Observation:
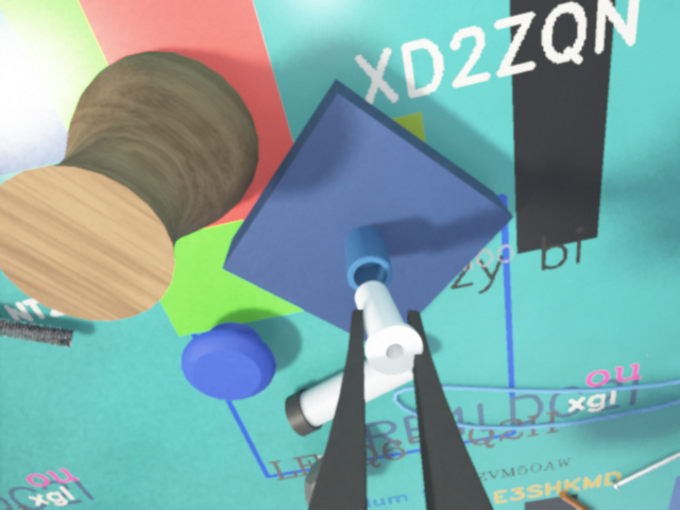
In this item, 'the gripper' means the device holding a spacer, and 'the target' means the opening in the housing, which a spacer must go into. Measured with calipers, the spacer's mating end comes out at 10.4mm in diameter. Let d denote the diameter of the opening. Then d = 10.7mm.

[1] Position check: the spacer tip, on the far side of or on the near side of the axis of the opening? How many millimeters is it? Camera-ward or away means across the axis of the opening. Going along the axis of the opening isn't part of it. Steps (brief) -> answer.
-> Leading end at (372, 296), opening at (370, 276)
Gap along the axis ≈ 6.3 mm
Pushed straight in, it lands at (370, 284)
Its miss has a component of 8.1 px to the far side
Scale that way ≈ 2.58 px/mm
Offset = 8.1 / 2.58 = 3.1 mm
Answer: 3.1 mm to the far side

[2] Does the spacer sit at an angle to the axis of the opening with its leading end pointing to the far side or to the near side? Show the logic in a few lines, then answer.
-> If it were straight, the spacer would be seen about 37° from end-on
It's seen about 28° from end-on
Its rear end leans 37 - 28 = 9° to the near side, so its leading end points to the far side
Answer: Far side

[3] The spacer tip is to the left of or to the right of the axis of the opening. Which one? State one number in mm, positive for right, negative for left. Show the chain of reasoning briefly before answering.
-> Leading end at (372, 296), opening at (370, 276)
Gap along the axis ≈ 6.3 mm
Pushed straight in, it lands at (370, 284)
Its miss has a component of 1.6 px left
Scale that way ≈ 3.16 px/mm
Offset = 1.6 / 3.16 = 0.5 mm
Answer: -0.5
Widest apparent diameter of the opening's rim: 34 px
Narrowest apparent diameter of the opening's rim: 28 px
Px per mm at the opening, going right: 3.2
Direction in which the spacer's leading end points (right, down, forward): [-0.12, -0.36, 0.93]
